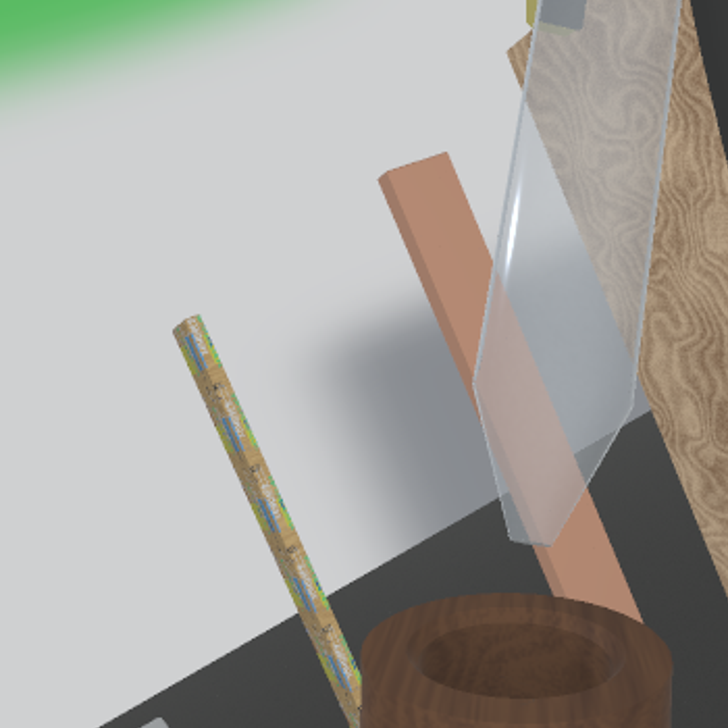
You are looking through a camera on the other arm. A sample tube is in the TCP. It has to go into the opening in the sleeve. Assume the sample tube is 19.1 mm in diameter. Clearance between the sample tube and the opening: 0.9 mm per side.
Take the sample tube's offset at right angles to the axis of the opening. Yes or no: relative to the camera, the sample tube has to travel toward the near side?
Yes
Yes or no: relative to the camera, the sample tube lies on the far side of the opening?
Yes
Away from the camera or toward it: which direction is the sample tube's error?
Away from the camera.
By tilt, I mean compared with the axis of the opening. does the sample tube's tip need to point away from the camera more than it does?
yes
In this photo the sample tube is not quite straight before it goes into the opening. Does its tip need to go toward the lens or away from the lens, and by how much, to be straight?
Away from the lens, 21°
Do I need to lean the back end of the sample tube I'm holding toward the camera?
Yes.
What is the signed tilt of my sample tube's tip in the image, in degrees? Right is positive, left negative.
-7°
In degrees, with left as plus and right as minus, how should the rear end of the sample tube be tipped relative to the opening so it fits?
+7°
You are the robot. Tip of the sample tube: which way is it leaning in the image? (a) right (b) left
b
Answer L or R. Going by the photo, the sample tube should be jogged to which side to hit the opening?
L
